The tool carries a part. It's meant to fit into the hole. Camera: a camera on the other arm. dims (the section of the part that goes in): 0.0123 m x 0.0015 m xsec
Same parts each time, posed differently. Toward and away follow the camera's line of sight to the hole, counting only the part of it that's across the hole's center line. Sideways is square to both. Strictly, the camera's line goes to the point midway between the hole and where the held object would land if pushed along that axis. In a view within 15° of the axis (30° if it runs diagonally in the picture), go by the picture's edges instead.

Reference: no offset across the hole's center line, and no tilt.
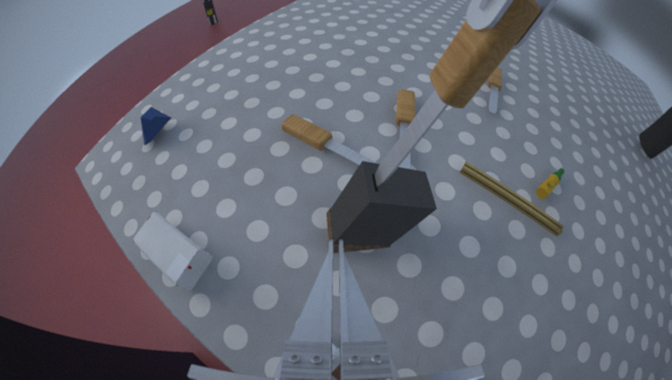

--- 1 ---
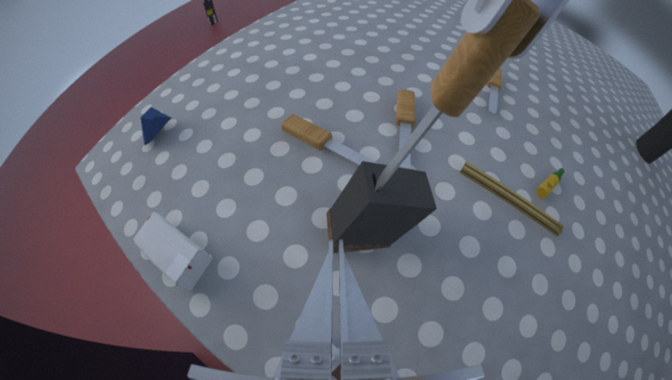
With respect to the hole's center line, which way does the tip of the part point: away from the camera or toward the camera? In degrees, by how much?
2° away
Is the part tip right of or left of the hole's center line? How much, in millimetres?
2.0 mm right
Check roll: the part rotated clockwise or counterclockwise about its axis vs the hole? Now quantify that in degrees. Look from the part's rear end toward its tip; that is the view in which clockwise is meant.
22° clockwise
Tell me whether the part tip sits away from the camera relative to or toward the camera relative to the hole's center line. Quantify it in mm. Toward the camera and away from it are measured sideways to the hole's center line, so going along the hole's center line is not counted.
2.2 mm toward
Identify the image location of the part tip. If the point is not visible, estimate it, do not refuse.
(376, 186)
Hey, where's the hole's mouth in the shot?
(375, 182)
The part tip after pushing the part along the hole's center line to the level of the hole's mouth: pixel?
(376, 186)

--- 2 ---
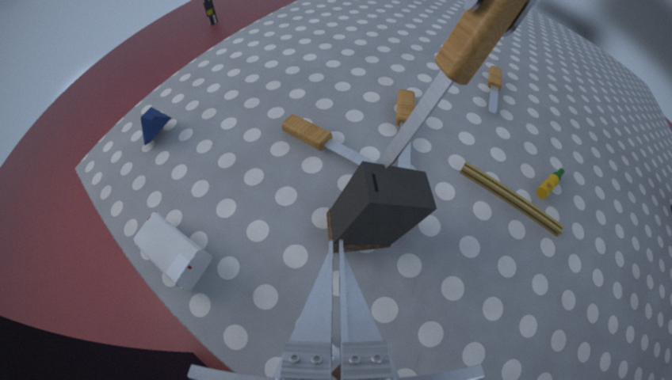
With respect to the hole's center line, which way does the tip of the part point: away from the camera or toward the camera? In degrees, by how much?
5° toward
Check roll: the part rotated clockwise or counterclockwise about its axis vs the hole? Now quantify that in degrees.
2° counterclockwise
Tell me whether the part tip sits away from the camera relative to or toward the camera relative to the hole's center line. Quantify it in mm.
14.5 mm away
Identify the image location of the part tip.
(384, 163)
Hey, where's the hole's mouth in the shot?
(375, 182)
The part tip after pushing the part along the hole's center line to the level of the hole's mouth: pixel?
(381, 167)

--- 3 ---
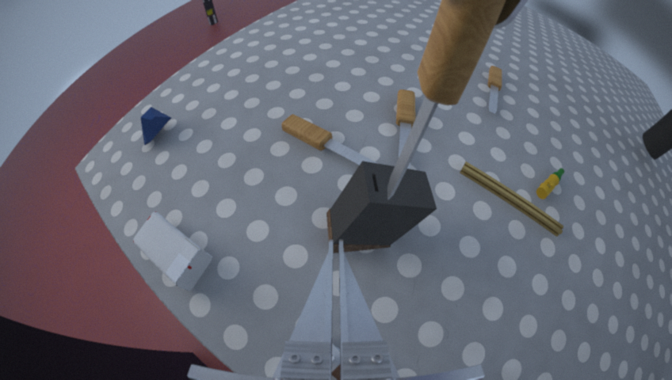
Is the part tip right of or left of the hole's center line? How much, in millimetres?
9.8 mm right
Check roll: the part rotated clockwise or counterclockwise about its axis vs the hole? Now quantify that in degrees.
11° clockwise
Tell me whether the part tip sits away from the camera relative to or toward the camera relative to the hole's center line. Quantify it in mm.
9.4 mm toward
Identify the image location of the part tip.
(388, 193)
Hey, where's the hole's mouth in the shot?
(375, 182)
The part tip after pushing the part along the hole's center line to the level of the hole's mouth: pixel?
(380, 201)

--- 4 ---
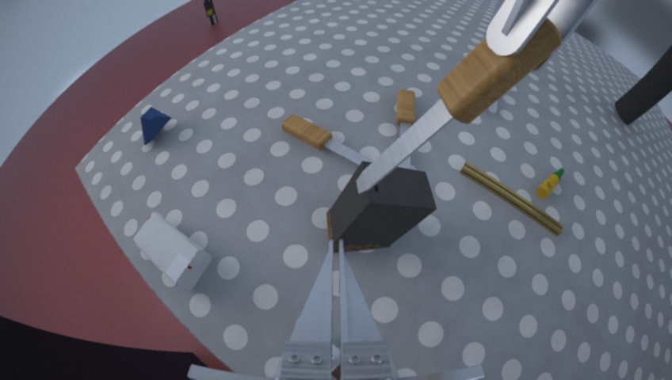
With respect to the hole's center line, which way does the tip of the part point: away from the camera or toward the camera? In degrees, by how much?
7° toward
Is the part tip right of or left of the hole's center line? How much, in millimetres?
6.4 mm left
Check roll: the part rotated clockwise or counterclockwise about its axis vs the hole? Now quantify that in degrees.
3° counterclockwise
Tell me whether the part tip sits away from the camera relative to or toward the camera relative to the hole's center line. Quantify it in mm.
13.1 mm toward
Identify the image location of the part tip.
(357, 187)
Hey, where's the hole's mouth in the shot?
(375, 182)
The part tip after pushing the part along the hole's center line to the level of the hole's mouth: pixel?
(356, 188)

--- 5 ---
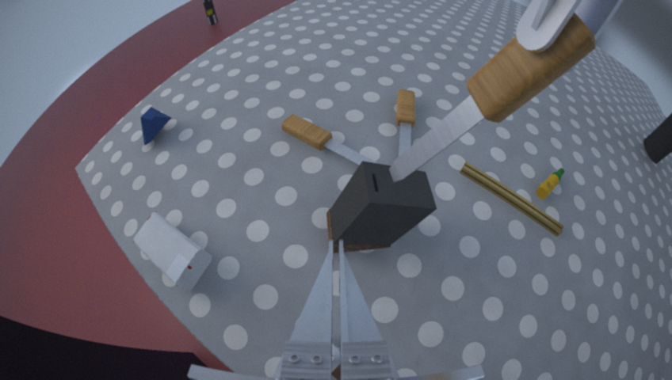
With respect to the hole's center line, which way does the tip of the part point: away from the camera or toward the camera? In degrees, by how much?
3° away
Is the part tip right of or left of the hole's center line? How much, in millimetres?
5.1 mm right
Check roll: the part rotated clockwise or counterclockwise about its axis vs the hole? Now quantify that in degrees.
15° counterclockwise
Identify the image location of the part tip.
(391, 175)
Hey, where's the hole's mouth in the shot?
(375, 182)
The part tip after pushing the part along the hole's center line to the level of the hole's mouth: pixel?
(384, 184)
